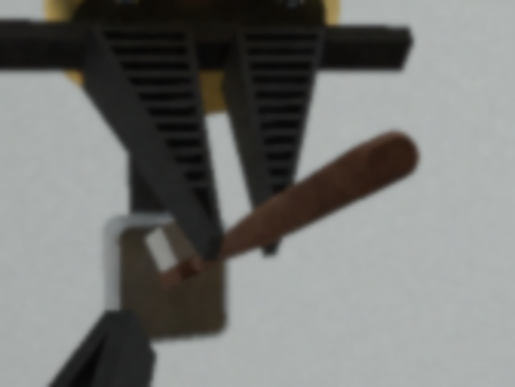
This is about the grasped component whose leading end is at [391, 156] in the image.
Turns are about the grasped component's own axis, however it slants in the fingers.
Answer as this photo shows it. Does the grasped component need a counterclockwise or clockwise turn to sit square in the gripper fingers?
Clockwise
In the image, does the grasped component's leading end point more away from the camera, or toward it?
Toward
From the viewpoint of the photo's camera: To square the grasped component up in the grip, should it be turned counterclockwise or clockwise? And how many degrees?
21° clockwise
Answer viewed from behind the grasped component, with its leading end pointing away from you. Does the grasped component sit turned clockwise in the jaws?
Yes
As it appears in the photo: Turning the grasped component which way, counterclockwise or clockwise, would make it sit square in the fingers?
Clockwise
